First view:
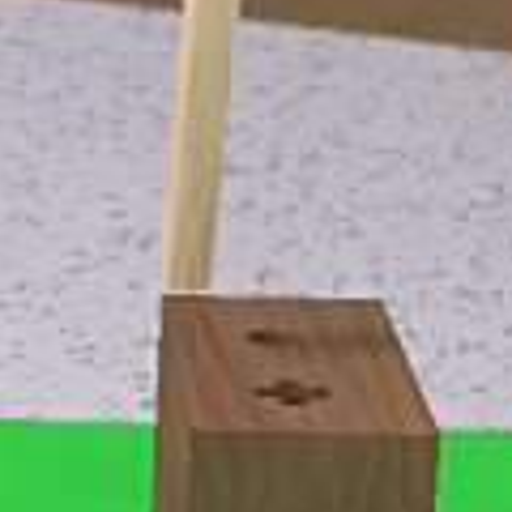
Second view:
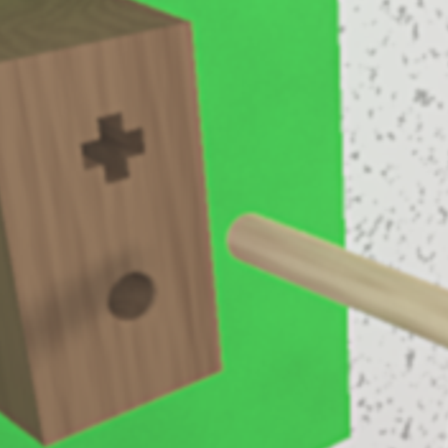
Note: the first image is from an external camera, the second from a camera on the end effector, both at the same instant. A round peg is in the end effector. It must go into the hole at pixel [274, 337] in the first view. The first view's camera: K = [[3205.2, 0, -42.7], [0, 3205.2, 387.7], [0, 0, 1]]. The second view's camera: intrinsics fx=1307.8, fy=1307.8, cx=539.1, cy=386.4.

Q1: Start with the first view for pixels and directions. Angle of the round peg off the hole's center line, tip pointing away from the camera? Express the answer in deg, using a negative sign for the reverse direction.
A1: 5
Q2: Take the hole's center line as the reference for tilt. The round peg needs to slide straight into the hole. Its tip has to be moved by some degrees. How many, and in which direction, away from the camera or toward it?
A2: 5 degrees, toward the camera.
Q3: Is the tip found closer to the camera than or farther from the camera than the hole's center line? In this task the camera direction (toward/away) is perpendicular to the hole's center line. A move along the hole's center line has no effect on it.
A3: closer
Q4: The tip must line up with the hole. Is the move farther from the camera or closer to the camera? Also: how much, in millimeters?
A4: 8.8 mm farther
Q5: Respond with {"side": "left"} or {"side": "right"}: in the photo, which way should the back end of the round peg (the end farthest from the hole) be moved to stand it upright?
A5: {"side": "left"}
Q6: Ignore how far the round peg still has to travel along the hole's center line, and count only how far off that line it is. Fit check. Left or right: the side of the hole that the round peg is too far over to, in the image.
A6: Left
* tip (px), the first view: (184, 281)
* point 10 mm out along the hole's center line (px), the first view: (280, 253)
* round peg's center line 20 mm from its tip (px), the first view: (201, 111)
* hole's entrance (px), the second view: (132, 298)
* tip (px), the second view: (247, 237)
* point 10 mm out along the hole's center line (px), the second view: (181, 327)
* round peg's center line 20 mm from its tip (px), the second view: (352, 280)
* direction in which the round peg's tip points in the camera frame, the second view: [-0.72, -0.31, 0.62]
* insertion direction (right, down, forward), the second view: [-0.74, -0.38, 0.55]
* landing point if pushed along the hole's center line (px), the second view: (204, 215)
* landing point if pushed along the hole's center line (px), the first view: (181, 356)
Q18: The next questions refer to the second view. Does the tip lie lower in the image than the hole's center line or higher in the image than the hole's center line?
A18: higher
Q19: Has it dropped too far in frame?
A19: No
